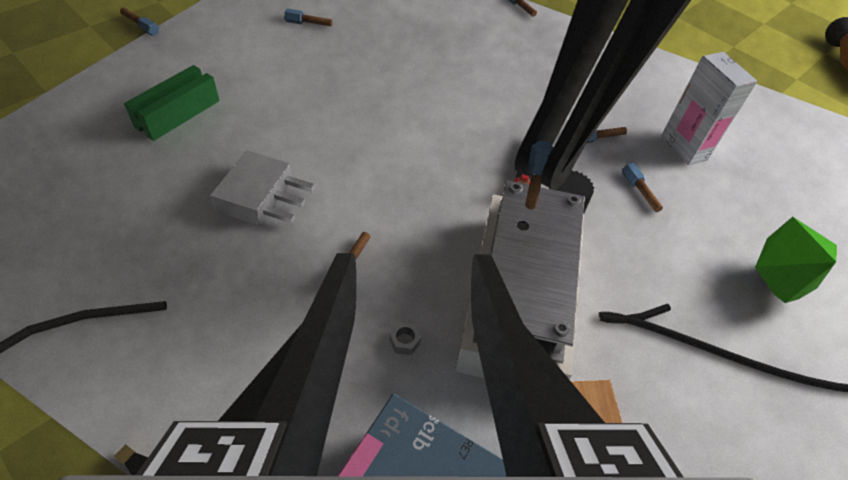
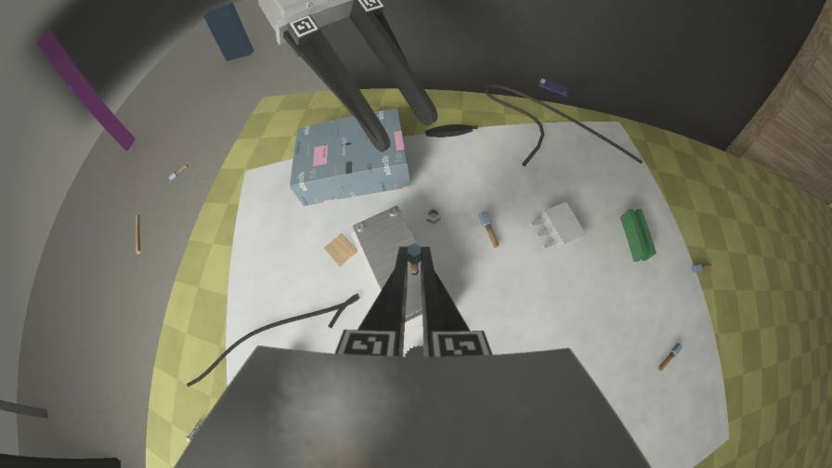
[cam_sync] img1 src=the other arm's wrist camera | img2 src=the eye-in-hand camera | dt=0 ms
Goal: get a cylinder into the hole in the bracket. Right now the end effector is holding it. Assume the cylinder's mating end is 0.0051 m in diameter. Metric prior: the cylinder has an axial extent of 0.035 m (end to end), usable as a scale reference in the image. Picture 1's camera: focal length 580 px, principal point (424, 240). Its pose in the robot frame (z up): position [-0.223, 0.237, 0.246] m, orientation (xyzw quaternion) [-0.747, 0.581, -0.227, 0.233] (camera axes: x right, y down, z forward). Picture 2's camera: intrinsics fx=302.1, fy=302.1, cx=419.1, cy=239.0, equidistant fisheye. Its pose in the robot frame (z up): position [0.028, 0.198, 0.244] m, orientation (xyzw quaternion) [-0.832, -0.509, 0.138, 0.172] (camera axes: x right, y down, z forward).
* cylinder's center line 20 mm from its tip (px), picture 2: (414, 259)
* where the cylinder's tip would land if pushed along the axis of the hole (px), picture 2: (415, 275)
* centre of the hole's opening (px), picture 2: (414, 270)
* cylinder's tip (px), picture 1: (530, 205)
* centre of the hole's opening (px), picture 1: (522, 225)
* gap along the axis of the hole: 11.1 mm
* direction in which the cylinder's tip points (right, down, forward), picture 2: [-0.02, 0.42, 0.91]
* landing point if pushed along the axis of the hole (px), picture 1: (525, 220)
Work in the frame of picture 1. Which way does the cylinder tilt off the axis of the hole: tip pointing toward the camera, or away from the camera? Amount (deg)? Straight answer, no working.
2 degrees toward
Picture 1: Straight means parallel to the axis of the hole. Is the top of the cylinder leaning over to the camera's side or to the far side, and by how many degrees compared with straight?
To the far side, 2 degrees.
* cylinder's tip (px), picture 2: (414, 270)
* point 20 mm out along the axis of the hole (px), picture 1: (531, 196)
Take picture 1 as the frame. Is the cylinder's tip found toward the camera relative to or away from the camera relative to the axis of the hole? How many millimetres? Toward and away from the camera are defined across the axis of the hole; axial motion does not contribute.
3.2 mm away
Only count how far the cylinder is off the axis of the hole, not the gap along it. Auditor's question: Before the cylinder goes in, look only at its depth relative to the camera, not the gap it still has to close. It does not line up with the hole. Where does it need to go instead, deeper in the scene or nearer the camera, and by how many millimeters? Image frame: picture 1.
Nearer the camera, 3.2 mm
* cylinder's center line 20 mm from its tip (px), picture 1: (537, 172)
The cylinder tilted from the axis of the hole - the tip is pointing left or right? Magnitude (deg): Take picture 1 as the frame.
4 degrees right
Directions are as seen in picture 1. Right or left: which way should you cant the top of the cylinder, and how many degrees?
Right, 4 degrees
